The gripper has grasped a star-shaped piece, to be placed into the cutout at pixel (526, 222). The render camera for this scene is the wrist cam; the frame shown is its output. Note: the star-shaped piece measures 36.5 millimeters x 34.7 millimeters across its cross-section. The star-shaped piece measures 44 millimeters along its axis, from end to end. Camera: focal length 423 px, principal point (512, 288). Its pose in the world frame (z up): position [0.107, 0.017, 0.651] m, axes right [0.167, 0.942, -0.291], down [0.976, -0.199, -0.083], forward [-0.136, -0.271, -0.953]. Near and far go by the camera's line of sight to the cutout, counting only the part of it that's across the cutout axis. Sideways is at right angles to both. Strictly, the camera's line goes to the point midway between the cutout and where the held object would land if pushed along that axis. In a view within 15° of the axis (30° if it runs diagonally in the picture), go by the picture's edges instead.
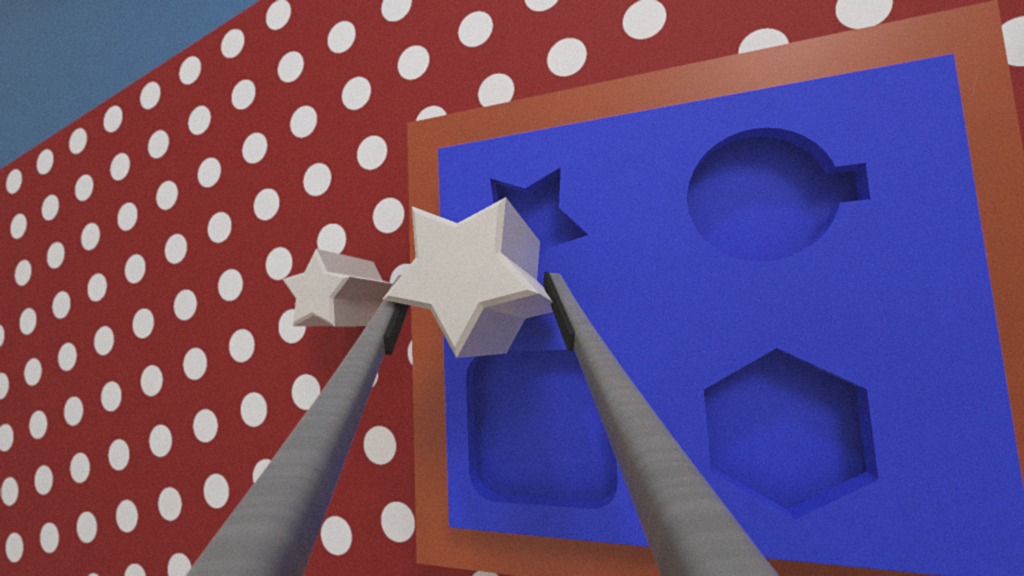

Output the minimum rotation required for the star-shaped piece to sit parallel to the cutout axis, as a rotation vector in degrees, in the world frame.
[3, 2, 0]
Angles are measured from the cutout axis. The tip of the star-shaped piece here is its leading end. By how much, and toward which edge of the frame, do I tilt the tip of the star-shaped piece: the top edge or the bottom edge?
4° toward the top edge
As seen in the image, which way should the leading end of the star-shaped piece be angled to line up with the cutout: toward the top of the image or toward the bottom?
top
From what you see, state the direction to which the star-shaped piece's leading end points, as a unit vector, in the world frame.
[0.03, -0.06, -1.00]
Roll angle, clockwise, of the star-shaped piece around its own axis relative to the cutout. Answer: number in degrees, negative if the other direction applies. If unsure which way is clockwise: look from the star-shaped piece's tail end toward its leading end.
1
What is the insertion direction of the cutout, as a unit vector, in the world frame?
[0.00, 0.00, -1.00]
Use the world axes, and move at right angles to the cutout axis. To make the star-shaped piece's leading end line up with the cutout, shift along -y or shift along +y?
+y
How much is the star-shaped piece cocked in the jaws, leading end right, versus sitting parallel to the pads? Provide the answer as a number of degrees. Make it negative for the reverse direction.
18
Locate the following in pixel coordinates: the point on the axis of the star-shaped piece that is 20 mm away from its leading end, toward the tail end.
(488, 284)
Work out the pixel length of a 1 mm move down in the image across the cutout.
3.0
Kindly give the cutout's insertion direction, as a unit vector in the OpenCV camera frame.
[0.29, 0.08, 0.95]
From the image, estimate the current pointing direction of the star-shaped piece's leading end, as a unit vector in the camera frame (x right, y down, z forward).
[0.24, 0.13, 0.96]
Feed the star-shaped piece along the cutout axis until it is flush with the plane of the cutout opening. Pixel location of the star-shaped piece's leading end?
(514, 294)
